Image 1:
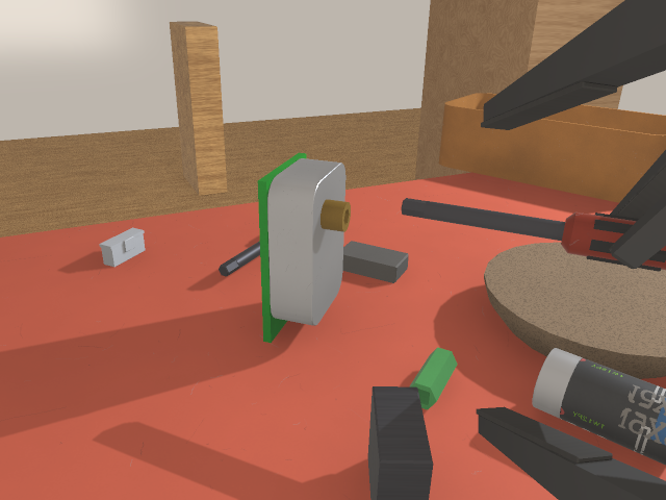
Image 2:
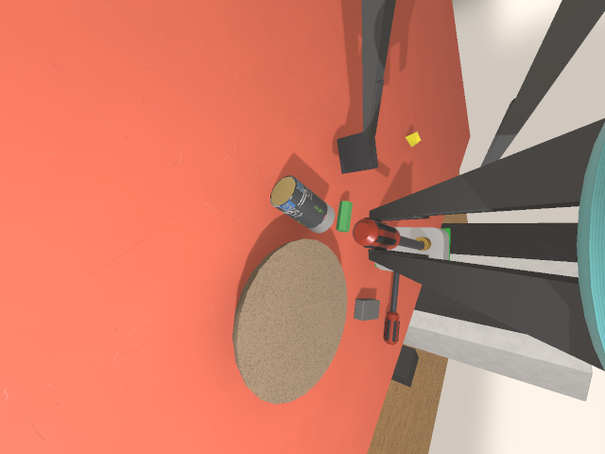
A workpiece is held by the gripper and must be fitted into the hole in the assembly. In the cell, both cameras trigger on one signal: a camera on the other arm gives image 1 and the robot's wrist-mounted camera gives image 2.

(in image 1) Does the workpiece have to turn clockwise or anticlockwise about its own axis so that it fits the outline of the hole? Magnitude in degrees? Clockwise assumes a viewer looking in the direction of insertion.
Hard to tell from this view: probably between 6 degrees clockwise and 22 degrees anticlockwise. A closer look or another angle would help.
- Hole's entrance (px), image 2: (420, 243)
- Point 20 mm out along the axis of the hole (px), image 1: (390, 223)
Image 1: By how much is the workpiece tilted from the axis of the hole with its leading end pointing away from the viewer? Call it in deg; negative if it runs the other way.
5
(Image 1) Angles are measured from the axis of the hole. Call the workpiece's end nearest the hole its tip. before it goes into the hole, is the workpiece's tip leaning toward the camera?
no
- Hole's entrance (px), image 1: (346, 217)
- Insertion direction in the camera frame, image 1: [-0.95, -0.15, 0.27]
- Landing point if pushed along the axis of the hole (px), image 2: (429, 245)
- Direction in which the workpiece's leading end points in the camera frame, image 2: [0.67, 0.14, 0.73]
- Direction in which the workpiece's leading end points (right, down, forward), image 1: [-0.92, -0.18, 0.35]
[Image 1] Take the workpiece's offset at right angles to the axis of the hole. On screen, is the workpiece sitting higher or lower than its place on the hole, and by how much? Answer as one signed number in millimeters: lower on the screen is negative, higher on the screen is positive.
+8.1 mm
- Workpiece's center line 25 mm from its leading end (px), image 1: (460, 215)
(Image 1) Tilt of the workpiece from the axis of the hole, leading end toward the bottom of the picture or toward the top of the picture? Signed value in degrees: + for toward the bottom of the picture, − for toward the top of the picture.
-2
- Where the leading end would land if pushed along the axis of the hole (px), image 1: (348, 198)
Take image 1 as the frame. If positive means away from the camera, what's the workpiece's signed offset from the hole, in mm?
-1.7 mm
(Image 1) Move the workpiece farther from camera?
Yes
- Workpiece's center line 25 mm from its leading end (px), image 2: (410, 243)
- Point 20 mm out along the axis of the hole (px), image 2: (413, 243)
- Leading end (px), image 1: (403, 206)
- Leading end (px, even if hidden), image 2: (420, 246)
